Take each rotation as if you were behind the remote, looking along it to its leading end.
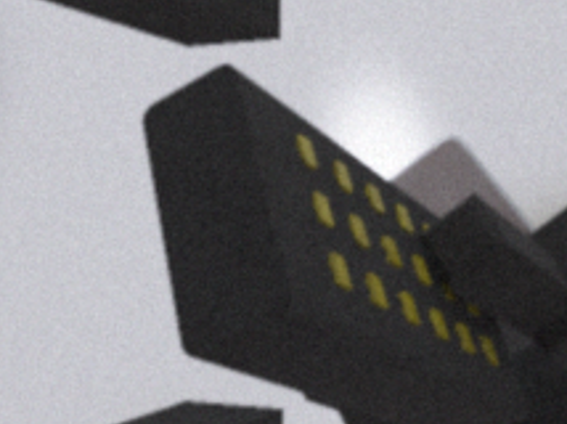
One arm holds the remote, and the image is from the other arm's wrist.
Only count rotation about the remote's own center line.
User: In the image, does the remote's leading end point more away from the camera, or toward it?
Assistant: toward
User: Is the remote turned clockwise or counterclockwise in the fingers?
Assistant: counterclockwise
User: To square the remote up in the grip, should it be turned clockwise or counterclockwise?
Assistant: clockwise
